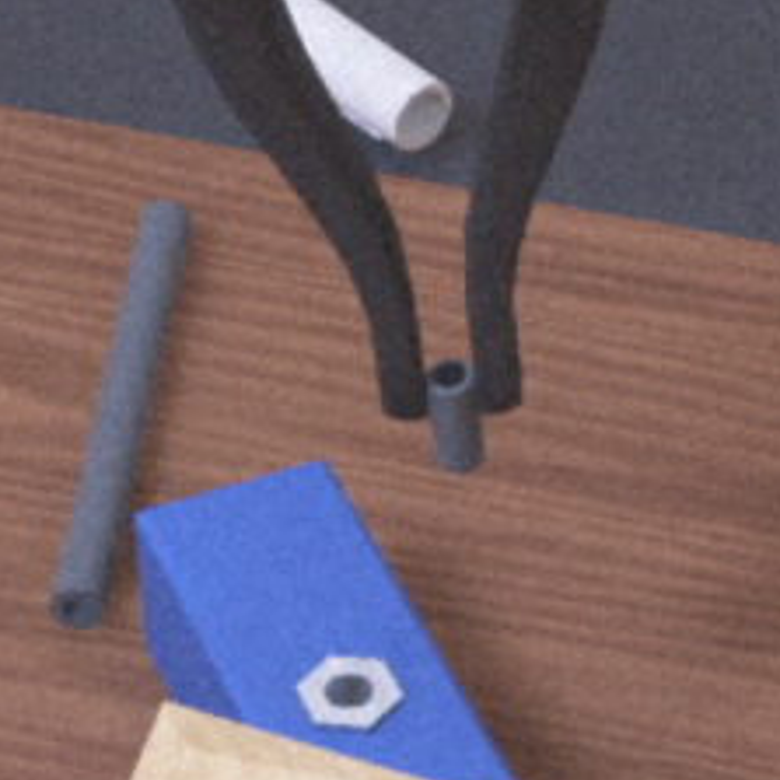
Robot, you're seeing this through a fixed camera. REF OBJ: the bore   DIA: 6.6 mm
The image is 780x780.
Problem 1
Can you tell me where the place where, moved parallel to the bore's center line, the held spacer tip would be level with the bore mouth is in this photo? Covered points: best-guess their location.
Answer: (465, 612)
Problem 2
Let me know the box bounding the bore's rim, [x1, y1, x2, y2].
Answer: [323, 673, 374, 709]
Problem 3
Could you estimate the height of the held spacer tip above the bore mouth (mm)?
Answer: 27.2
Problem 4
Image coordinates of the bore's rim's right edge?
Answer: (374, 689)
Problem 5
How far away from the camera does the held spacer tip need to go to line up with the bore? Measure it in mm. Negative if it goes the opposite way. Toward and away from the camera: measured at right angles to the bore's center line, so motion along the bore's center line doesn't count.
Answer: -13.7
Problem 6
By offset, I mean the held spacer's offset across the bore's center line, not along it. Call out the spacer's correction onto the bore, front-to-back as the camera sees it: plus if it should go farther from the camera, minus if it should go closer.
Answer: -13.7 mm
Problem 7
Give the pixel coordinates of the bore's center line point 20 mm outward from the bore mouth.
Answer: (342, 577)
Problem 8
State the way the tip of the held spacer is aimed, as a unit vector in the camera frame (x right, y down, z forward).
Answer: [0.11, 0.67, 0.74]
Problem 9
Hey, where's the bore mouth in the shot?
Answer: (349, 691)
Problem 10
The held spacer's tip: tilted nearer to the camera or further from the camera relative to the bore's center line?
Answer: Further
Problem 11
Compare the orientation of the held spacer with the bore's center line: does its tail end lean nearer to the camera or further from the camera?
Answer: Nearer
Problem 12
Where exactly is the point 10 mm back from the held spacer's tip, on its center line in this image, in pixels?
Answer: (453, 400)
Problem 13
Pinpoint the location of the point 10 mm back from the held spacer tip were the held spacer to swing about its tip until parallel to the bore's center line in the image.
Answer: (459, 396)
